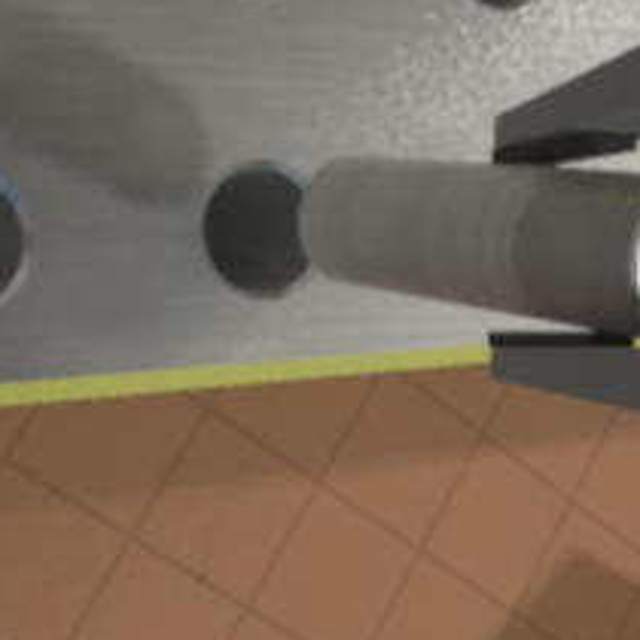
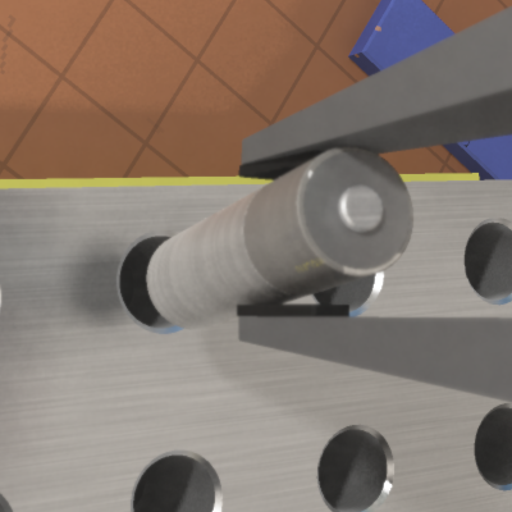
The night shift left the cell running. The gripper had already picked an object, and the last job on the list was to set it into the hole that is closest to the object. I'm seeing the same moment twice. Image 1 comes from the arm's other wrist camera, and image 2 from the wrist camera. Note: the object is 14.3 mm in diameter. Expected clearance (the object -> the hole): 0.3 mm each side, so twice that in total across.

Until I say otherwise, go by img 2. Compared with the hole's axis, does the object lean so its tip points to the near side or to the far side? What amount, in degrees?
Far side, 6 degrees
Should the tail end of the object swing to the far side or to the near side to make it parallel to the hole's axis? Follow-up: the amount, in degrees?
Far side, 6 degrees
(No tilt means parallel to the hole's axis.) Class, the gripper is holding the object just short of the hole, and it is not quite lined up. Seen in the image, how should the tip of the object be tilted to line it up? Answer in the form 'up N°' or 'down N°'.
up 8°
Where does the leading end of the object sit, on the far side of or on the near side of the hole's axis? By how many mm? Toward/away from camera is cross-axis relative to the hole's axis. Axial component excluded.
Near side, 3.2 mm
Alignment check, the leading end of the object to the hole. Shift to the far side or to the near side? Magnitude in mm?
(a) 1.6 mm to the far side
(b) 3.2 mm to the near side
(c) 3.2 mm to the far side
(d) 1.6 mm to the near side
c
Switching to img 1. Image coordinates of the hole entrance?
(264, 229)
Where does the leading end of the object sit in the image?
(351, 219)
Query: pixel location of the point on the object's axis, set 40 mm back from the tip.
(607, 250)
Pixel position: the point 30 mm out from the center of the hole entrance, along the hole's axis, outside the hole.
(392, 211)
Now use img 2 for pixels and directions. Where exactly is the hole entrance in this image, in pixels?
(164, 282)
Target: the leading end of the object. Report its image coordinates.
(191, 281)
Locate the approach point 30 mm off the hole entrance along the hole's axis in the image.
(261, 277)
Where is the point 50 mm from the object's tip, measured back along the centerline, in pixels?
(357, 209)
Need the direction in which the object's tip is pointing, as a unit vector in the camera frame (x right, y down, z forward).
[-0.37, 0.13, 0.92]
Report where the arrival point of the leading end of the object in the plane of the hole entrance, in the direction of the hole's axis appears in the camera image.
(146, 284)
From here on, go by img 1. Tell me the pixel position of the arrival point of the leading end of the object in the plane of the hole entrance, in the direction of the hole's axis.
(289, 227)
